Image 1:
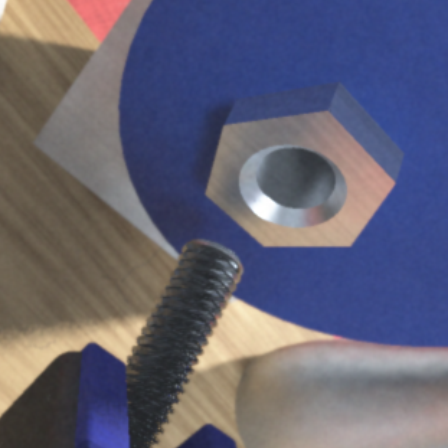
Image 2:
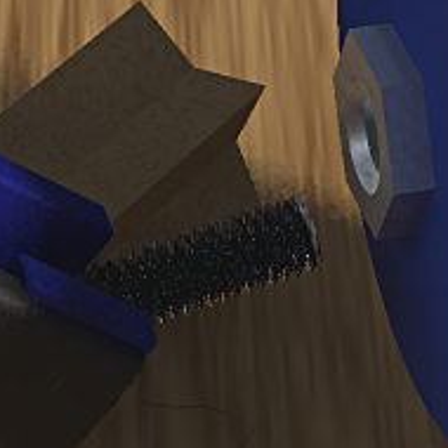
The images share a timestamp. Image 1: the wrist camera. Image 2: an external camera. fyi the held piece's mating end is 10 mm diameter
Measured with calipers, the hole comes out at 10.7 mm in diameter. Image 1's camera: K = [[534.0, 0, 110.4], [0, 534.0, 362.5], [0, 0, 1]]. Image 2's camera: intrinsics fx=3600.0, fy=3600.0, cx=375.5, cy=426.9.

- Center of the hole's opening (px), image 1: [290, 189]
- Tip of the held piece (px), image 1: [214, 257]
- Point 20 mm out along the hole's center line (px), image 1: [244, 306]
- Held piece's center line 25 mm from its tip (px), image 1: [141, 402]
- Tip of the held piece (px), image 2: [309, 230]
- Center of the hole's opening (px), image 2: [362, 135]
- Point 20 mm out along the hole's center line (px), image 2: [200, 159]
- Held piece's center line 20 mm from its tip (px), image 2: [154, 283]
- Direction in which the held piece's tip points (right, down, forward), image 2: [0.93, -0.33, 0.15]
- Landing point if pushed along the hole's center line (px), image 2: [360, 222]
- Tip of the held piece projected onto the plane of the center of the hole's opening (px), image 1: [228, 225]
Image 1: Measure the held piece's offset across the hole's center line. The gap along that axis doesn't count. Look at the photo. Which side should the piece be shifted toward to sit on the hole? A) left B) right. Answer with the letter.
B
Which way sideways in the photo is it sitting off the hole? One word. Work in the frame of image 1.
left
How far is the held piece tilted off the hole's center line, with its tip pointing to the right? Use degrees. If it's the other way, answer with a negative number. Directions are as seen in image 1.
3
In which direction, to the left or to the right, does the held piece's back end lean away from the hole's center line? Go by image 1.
Left
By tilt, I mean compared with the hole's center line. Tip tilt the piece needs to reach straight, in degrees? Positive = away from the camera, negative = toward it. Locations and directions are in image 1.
+10°
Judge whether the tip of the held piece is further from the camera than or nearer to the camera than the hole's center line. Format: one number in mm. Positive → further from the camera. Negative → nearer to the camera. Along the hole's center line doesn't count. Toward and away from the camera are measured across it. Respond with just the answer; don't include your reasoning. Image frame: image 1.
11.2
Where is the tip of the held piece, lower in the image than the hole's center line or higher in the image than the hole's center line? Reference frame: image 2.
Lower
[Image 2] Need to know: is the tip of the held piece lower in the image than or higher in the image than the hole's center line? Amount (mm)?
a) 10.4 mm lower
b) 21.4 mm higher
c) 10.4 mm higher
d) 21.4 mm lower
a
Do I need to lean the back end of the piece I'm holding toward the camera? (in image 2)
Yes.
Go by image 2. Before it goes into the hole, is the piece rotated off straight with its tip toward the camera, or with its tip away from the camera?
It's rotated with its tip toward the camera.
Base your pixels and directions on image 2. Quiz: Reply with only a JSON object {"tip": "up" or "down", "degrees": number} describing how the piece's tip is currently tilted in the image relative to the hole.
{"tip": "up", "degrees": 10}
